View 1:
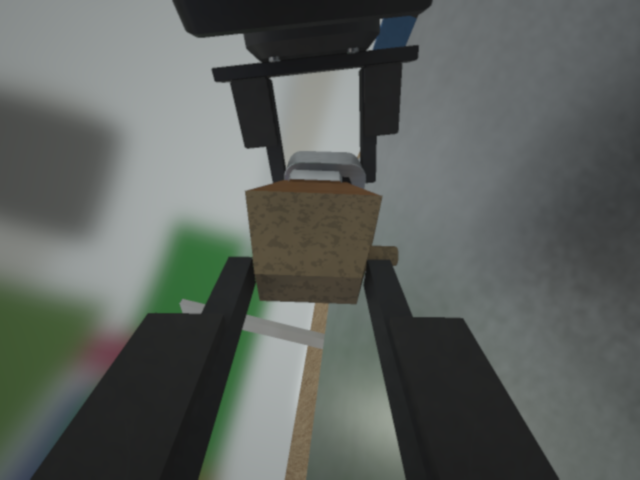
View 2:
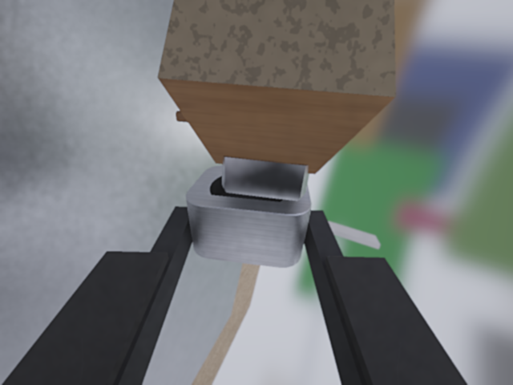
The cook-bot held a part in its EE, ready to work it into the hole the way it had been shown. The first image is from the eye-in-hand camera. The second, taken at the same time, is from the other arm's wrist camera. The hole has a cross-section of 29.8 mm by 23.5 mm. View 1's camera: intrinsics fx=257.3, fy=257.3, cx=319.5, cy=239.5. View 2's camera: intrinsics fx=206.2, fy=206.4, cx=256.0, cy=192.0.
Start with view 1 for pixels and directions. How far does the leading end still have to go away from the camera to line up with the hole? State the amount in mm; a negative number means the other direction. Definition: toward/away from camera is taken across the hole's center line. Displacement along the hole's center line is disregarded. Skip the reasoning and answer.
5.3
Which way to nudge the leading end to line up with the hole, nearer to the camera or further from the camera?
Further
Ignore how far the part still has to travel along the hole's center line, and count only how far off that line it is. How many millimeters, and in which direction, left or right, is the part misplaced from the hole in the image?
5.6 mm, left
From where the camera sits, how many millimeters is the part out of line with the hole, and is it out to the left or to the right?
5.6 mm, to the left
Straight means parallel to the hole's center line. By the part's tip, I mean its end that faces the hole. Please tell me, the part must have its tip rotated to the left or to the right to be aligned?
To the left.
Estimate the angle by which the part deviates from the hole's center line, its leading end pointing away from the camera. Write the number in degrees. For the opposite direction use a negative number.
-5.9
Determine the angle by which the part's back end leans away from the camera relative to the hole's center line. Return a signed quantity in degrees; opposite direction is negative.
5.9
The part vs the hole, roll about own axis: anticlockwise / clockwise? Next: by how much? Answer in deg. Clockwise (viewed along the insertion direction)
0.0°
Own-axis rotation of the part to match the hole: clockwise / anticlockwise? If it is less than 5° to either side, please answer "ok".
ok
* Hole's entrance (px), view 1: (325, 191)
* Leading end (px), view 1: (315, 184)
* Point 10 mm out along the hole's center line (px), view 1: (326, 198)
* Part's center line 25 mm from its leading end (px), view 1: (313, 208)
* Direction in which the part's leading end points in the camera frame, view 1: [0.02, -0.63, 0.78]
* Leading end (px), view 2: (263, 187)
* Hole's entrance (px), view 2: (248, 187)
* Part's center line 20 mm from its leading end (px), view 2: (269, 128)
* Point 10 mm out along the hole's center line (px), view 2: (249, 162)
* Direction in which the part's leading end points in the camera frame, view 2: [-0.08, 0.91, 0.41]
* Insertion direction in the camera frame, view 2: [-0.04, 0.87, 0.50]
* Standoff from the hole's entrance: 3.2 mm
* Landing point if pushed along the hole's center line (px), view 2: (263, 194)
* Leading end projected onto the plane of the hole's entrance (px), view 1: (315, 182)
